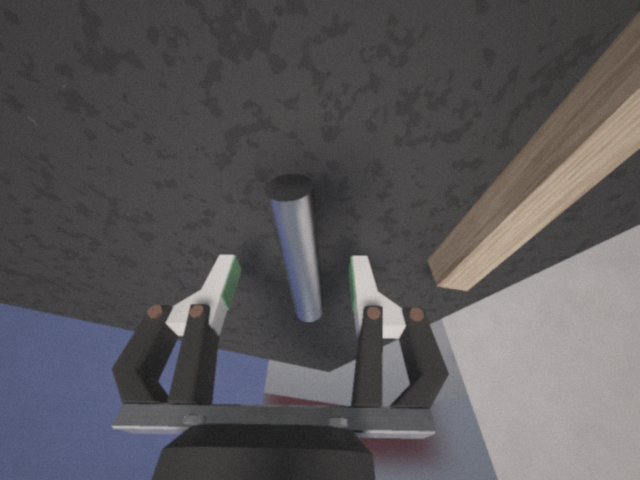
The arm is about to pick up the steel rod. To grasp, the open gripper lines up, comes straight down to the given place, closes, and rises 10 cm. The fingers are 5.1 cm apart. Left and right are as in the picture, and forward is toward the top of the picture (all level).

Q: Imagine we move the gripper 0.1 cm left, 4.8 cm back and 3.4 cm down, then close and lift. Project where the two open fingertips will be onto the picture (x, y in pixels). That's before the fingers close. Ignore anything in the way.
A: (265, 269) and (339, 269)

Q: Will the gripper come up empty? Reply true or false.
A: false

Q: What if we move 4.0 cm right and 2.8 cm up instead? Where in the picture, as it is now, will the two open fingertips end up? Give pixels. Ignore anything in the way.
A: (326, 320) and (461, 321)

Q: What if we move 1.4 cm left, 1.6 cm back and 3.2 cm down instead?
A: (235, 238) and (320, 238)

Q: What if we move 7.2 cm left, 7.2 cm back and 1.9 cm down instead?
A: (170, 304) and (240, 304)
